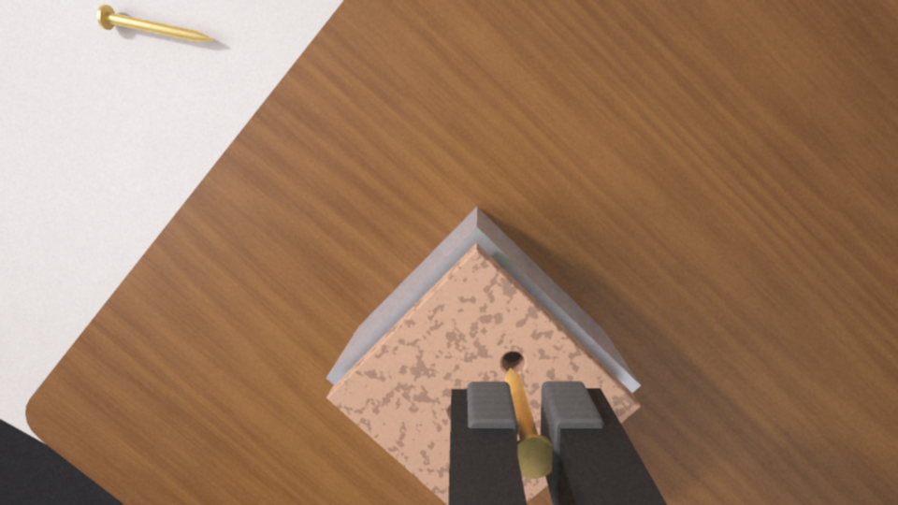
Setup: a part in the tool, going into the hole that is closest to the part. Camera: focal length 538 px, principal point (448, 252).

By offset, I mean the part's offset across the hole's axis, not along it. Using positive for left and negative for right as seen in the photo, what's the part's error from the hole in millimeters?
+1.0 mm
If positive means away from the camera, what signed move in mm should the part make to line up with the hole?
+3.4 mm
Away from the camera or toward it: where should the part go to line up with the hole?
Away from it
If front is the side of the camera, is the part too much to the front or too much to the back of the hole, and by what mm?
Too much to the front, 3.4 mm.
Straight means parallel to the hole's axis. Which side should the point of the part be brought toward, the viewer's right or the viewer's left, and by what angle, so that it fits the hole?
The viewer's right, 3°
